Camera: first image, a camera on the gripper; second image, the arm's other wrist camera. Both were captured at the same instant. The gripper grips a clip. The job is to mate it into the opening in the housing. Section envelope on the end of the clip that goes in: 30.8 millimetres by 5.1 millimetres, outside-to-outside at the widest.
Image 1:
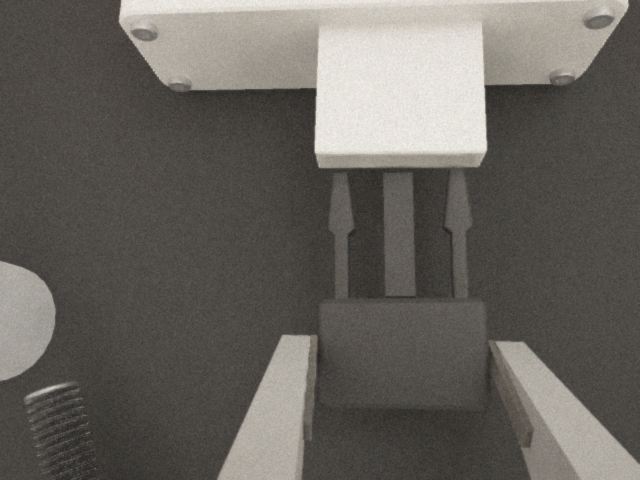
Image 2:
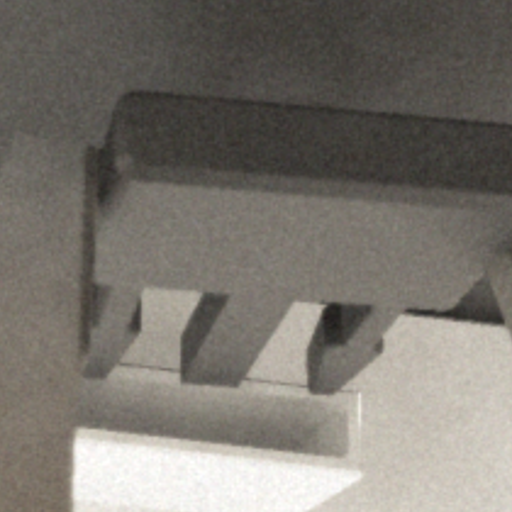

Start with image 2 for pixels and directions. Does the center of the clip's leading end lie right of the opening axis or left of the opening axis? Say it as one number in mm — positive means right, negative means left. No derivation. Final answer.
0.4
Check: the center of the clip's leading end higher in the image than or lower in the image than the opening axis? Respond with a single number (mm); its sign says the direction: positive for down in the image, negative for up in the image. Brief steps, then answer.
Tip at (207, 363), opening at (204, 413)
Gap along the axis ≈ 1.0 mm
Pushed straight in, it lands at (205, 366)
Its miss has a component of 47.8 px up in the image
Scale that way ≈ 9.57 px/mm
Offset = 47.8 / 9.57 = 5.0 mm
=> -5.0
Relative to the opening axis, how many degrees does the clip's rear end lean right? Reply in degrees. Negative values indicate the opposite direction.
-1
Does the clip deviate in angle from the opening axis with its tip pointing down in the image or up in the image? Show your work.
Tip at (207, 363)
30 mm back along its center line: (275, 247)
If it were straight, that would be at (283, 274)
The difference has a component of 27.5 px up in the image
At about 10.9 px/mm, that's 27.5 / 10.9 = 2.5 mm
Its rear end leans asin(2.5 / 30) = 5° that way, so its tip points down in the image
=> Down
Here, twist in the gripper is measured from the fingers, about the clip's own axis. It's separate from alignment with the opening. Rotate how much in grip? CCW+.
-7°
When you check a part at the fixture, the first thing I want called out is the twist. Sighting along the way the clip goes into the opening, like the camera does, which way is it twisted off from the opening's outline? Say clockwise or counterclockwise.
counterclockwise
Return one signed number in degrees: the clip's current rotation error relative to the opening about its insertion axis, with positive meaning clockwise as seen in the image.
-2
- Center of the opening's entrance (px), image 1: (398, 160)
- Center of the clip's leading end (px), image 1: (397, 173)
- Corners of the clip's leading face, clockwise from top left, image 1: (333, 172), (464, 168), (461, 174), (335, 178)
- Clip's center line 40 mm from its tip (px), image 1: (401, 360)
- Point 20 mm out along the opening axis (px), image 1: (398, 253)
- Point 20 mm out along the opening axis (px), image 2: (251, 364)
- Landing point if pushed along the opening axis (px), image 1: (397, 169)
